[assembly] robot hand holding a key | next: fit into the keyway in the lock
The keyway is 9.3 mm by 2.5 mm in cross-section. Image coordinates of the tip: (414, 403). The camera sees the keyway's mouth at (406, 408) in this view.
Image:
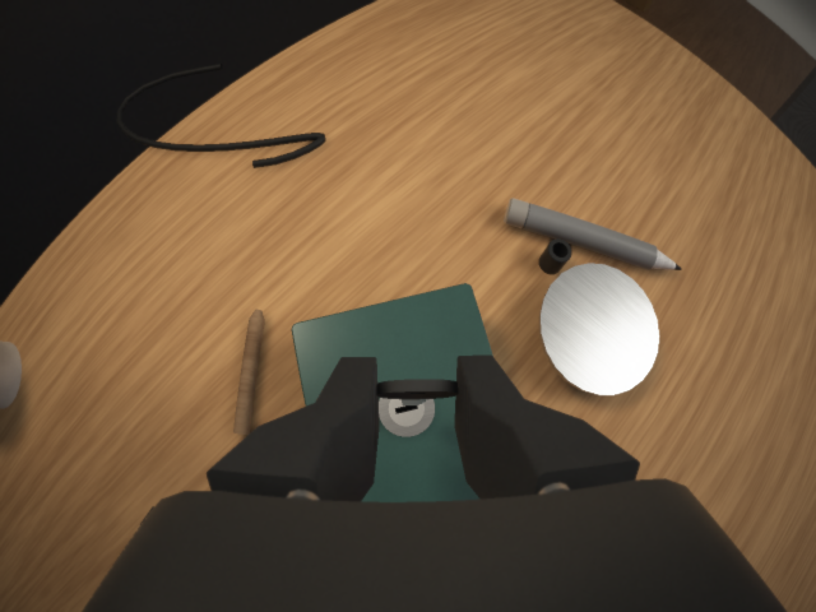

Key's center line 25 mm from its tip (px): (415, 396)
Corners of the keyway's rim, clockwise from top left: (394, 408), (416, 403), (418, 408), (396, 414)
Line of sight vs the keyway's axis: 4°
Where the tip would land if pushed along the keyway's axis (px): (413, 406)

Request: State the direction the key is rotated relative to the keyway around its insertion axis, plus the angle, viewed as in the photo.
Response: clockwise, 13°

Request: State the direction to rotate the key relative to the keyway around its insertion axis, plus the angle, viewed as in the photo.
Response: counterclockwise, 13°

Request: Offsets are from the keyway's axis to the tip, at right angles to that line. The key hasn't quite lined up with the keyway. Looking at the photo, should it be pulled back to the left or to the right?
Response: It should be pulled back to the left.

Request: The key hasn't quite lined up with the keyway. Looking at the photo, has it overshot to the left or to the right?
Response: It has overshot to the right.

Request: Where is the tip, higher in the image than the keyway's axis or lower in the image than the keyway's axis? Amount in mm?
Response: 0.7 mm higher

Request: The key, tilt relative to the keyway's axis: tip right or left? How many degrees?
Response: 0°

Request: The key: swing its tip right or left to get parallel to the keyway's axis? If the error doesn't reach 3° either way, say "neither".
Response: neither

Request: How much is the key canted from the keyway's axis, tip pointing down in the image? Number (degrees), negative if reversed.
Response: 0
